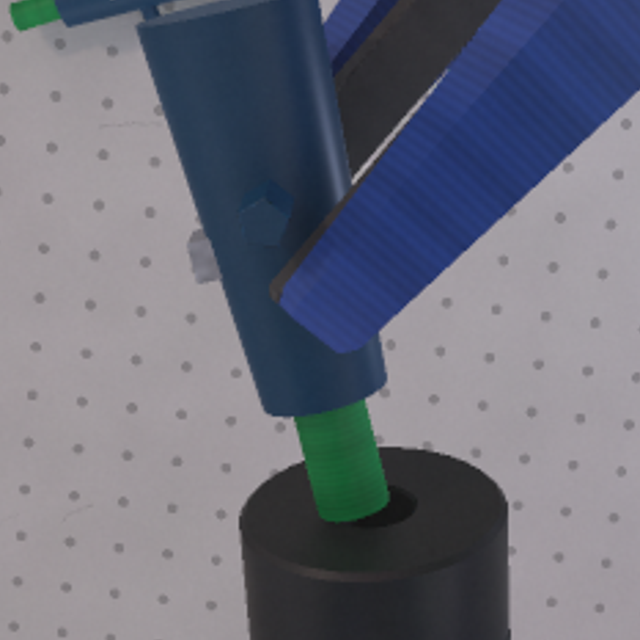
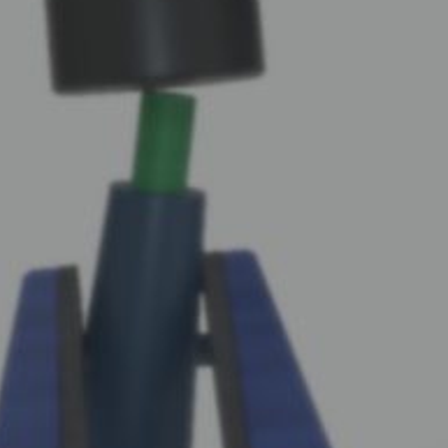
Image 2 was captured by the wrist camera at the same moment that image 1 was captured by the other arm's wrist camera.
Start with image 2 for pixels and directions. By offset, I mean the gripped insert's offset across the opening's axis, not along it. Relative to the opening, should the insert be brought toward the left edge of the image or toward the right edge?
It should be brought toward the left edge.
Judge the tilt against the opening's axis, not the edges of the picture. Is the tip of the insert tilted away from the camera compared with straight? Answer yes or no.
no
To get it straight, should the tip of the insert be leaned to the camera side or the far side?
Lean it 7° to the far side.
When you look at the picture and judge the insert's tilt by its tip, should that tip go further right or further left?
The tip should go further left.
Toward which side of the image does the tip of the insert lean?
Right
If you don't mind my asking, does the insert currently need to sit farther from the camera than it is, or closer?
closer
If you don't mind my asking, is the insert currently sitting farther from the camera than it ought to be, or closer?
farther
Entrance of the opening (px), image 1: [373, 505]
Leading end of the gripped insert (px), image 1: [354, 507]
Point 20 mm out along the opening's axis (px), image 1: [356, 209]
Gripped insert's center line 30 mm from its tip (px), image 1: [234, 37]
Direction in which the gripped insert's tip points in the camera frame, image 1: [0.21, 0.93, 0.29]
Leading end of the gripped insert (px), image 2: [169, 93]
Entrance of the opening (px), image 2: [159, 85]
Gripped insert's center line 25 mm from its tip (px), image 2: [134, 398]
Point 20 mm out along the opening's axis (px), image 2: [181, 338]
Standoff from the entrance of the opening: 1 mm
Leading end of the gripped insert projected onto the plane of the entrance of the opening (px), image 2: [168, 85]
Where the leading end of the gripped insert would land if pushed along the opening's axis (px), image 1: [355, 516]
